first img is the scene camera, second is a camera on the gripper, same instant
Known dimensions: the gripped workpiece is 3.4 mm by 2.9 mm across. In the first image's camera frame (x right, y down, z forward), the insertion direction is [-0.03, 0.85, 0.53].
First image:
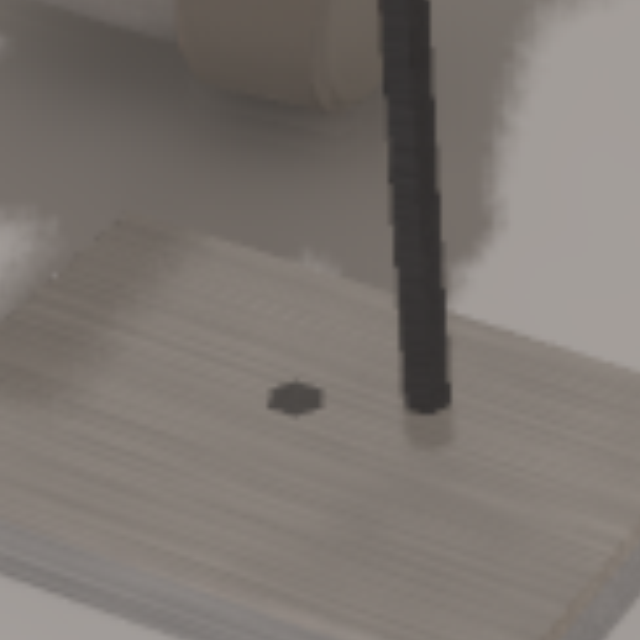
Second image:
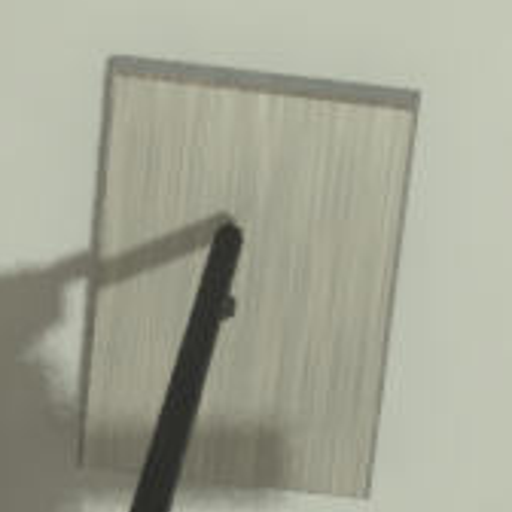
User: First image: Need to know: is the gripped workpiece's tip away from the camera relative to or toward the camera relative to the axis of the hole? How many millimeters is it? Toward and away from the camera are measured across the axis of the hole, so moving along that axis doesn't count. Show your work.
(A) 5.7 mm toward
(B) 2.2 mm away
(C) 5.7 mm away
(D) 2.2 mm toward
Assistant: The first image: tip at [426, 403], hole at [295, 398]
The second image: tip at [230, 235], hole at [220, 306]
Let g be the gap along the axis, d the offset away from the first image's camera, and s the offset to the right in the first image
s ≈ 8.6 mm
In the first image it looks -0.5 mm out along the axis: 0.81 g + 0.59 d - 0.01 s = -0.5
In the second image it looks -1.1 mm across the axis (right is positive): -0.77 d - 0.64 s = -1.1
Solving: g = 3.7 mm, d = -5.7 mm
So: A

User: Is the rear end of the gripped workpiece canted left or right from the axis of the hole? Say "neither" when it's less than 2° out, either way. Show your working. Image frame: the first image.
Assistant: Tip at [426, 403]
20 mm back along its center line: [411, 138]
If it were straight, that would be at [427, 142]
The difference has a component of 16.2 px left
At about 16.03 px/mm, that's 16.2 / 16.03 = 1.0 mm
Its rear end leans asin(1.0 / 20) = 3° that way, so its tip points right
So: Left
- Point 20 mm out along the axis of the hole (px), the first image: [291, 144]
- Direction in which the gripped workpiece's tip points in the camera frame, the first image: [0.03, 0.86, 0.50]
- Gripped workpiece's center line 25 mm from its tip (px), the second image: [196, 352]
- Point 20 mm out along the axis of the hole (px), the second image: [194, 390]
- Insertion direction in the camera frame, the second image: [-0.01, -0.23, 0.97]
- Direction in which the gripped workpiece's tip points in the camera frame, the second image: [0.00, -0.29, 0.96]
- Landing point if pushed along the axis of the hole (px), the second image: [234, 222]
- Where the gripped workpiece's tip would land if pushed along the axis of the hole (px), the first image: [426, 448]
